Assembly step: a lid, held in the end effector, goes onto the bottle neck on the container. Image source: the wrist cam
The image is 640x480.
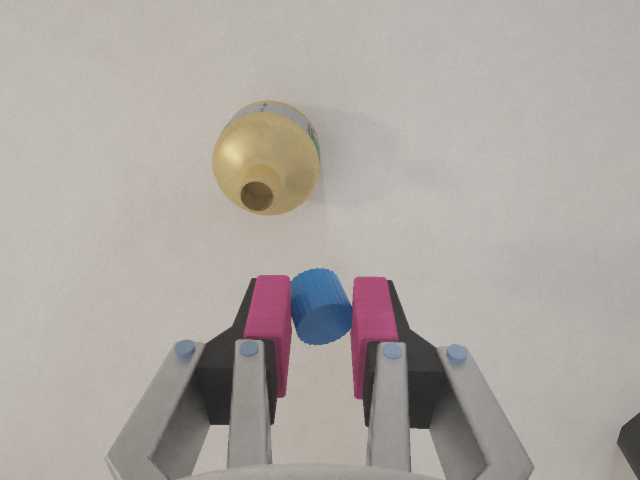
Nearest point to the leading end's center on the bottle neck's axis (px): (253, 206)
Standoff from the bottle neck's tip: 6.3 mm
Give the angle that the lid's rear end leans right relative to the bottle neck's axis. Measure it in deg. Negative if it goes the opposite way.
18
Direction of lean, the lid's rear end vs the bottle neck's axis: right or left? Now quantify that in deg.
Right, 18°
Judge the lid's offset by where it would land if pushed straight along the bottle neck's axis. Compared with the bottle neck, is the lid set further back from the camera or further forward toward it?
Further back
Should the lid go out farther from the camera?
No
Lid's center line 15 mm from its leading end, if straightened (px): (311, 321)
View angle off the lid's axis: 48°
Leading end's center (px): (312, 289)
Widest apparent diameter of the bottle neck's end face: 41 px
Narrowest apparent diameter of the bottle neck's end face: 35 px
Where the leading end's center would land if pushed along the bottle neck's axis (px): (313, 277)
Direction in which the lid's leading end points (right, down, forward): [-0.29, -0.61, 0.74]
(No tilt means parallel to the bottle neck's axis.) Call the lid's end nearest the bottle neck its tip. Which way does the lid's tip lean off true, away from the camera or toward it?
Toward
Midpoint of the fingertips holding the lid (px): (321, 306)
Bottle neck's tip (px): (256, 196)
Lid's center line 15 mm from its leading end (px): (326, 323)
